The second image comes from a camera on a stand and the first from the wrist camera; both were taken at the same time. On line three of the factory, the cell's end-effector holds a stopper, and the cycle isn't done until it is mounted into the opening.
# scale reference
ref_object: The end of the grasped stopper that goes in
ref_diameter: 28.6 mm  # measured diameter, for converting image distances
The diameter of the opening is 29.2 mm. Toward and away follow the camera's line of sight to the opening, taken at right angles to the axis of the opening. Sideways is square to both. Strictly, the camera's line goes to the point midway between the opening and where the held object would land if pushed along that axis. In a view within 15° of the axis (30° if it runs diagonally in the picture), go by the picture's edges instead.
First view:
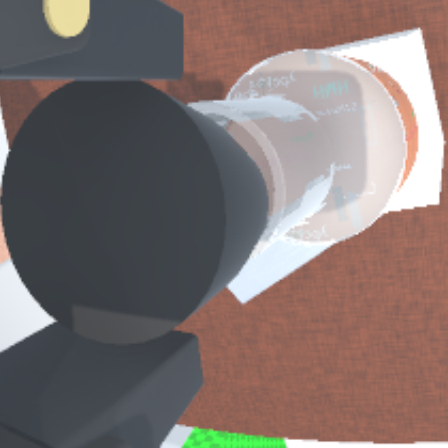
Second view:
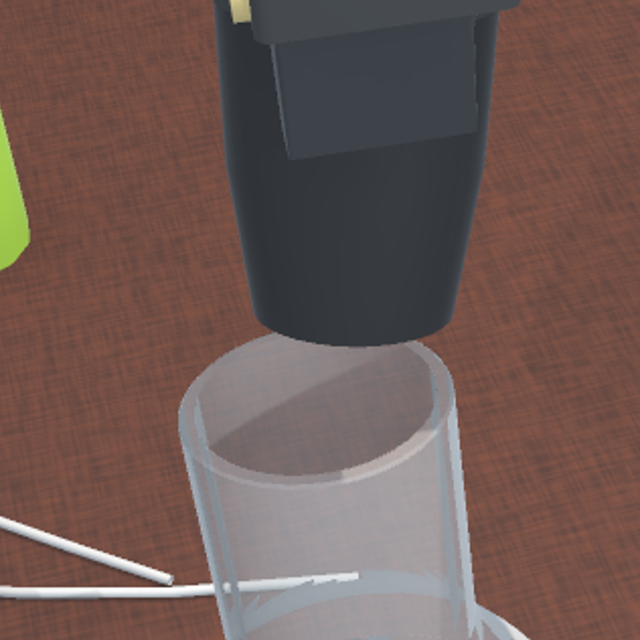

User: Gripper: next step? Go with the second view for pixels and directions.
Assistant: Swing the stopper's rear end 8° left and 11° to the near side, pivoting on its leading end. Move the stopper 0.006 m left. Then push it straight in.
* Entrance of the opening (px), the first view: (206, 186)
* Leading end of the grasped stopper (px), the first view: (204, 202)
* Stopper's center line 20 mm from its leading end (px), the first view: (154, 206)
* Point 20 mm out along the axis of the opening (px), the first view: (148, 207)
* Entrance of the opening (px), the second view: (315, 399)
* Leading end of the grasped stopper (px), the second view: (353, 308)
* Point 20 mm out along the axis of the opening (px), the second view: (291, 254)
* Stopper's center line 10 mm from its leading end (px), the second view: (354, 224)
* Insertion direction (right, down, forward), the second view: [0.10, 0.75, 0.65]
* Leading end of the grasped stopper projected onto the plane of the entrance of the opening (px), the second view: (365, 392)
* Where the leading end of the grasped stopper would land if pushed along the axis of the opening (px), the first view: (233, 189)

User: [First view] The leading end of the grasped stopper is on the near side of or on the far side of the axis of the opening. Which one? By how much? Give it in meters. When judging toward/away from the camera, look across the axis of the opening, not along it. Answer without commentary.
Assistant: Near side, 0.005 m

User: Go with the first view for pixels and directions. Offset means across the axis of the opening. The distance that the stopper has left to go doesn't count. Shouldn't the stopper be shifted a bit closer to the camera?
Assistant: No
